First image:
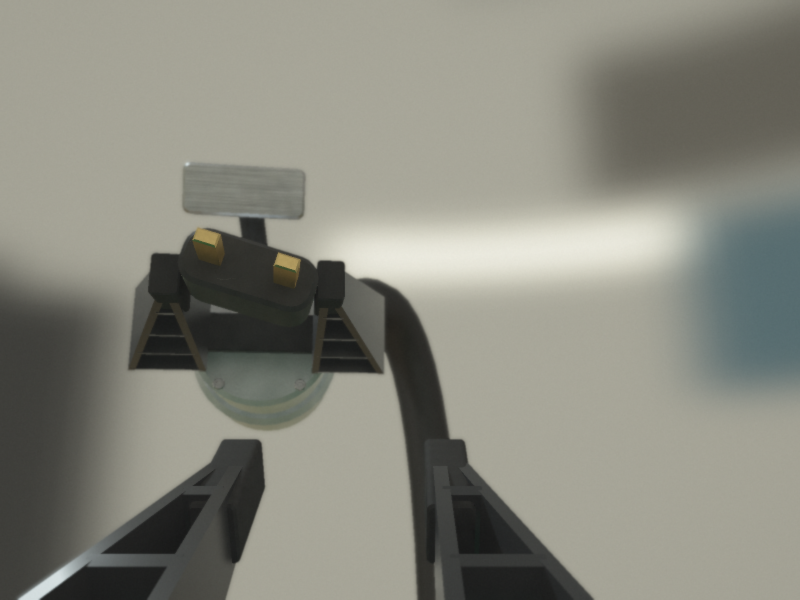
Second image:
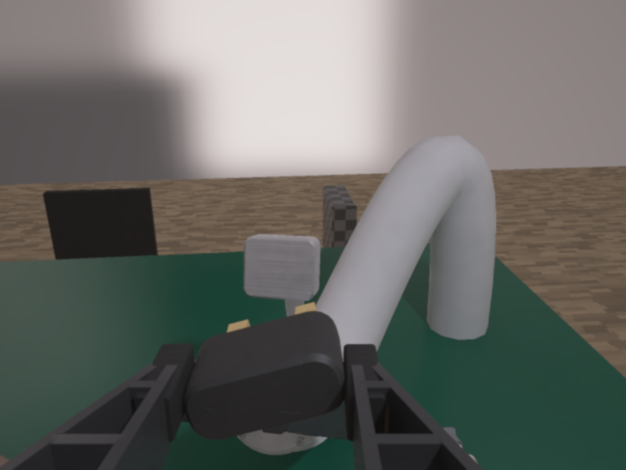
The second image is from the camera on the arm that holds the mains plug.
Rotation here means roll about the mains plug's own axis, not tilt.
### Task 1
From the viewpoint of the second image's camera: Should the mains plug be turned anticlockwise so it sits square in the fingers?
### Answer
no
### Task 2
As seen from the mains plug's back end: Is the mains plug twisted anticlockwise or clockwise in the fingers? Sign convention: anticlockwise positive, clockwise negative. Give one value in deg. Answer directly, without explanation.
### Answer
15
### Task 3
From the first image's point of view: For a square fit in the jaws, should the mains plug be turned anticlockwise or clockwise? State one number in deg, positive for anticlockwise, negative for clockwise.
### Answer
15
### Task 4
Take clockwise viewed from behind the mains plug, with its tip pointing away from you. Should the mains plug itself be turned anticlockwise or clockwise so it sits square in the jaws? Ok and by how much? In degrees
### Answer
clockwise, 15°
